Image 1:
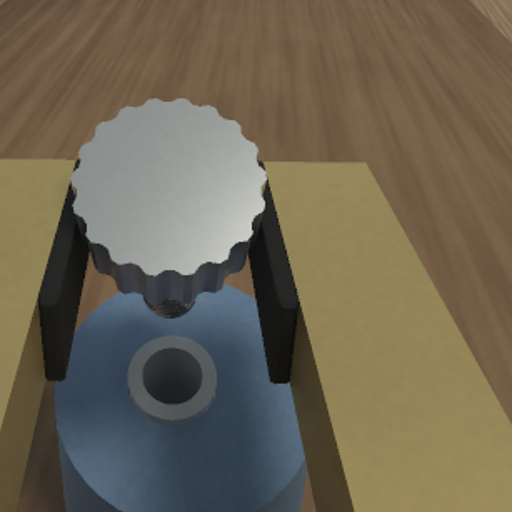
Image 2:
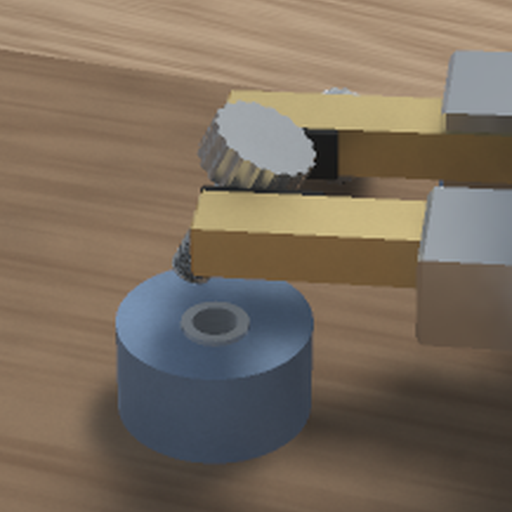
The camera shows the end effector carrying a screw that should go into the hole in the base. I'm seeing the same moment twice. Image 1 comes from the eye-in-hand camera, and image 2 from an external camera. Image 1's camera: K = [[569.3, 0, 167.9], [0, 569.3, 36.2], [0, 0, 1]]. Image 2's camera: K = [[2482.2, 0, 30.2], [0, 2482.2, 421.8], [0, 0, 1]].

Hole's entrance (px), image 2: (215, 321)
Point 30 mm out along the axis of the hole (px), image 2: (215, 183)
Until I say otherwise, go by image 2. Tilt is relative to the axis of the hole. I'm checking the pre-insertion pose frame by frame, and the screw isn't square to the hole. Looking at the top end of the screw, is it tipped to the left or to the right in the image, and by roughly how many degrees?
To the right, about 24.2°
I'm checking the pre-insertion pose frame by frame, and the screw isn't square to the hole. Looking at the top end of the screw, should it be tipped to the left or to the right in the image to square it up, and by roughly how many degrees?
To the left, about 24.2°
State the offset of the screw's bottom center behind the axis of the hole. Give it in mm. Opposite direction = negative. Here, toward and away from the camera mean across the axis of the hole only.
0.3
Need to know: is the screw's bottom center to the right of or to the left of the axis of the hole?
Left
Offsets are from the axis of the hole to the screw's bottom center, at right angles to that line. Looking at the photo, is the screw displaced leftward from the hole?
Yes
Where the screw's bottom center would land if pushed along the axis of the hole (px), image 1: (169, 346)
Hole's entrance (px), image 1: (172, 374)
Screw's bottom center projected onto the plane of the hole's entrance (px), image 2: (190, 320)
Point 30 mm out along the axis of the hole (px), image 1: (174, 203)
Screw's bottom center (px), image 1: (170, 289)
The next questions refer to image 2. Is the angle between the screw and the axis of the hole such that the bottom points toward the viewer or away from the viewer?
Away
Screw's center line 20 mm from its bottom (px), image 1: (169, 229)
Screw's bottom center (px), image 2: (190, 270)
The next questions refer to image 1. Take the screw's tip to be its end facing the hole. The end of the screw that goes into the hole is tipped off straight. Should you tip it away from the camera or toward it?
toward
